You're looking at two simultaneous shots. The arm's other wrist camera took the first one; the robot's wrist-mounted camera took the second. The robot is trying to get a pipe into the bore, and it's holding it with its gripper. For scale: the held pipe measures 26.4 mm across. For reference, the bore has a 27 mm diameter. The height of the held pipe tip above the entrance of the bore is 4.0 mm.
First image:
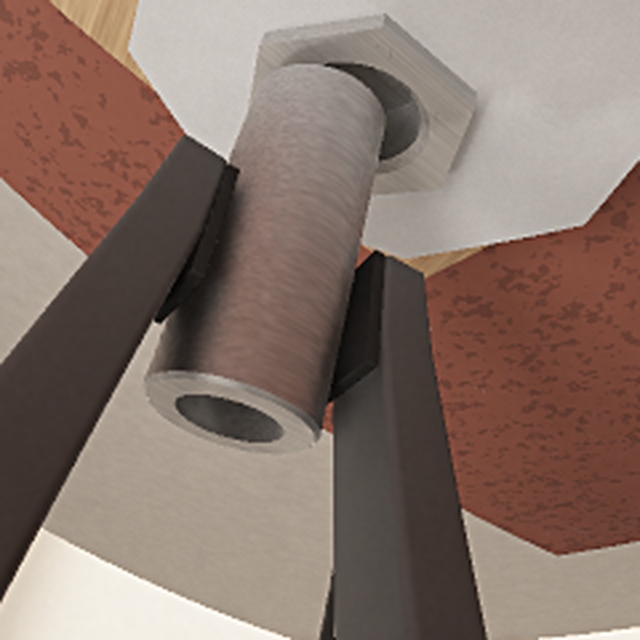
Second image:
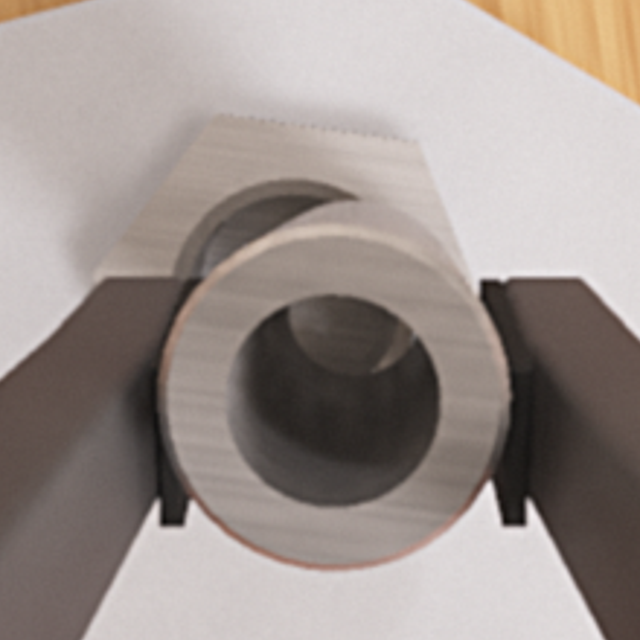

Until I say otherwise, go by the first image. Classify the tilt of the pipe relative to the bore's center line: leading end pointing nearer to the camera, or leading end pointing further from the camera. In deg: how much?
1.9° nearer
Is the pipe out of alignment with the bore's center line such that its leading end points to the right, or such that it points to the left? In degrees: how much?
0.8° left
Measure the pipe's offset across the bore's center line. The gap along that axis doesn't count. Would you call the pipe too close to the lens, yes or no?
Yes
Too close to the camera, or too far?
Too close.
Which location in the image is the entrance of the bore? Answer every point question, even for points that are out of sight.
[353, 122]
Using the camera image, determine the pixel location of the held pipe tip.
[319, 114]
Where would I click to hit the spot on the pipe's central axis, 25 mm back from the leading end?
[289, 211]
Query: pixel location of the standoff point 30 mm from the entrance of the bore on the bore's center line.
[323, 234]
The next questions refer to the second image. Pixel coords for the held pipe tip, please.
[354, 309]
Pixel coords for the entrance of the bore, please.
[293, 303]
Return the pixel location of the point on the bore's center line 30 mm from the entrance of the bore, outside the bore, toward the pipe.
[280, 340]
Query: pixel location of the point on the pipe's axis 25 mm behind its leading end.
[348, 334]
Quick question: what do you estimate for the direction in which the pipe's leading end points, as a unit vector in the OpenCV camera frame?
[0.03, -0.10, 0.99]
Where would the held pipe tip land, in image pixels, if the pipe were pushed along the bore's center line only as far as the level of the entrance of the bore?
[354, 305]
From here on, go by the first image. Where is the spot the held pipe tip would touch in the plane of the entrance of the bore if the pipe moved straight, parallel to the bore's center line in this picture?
[323, 101]
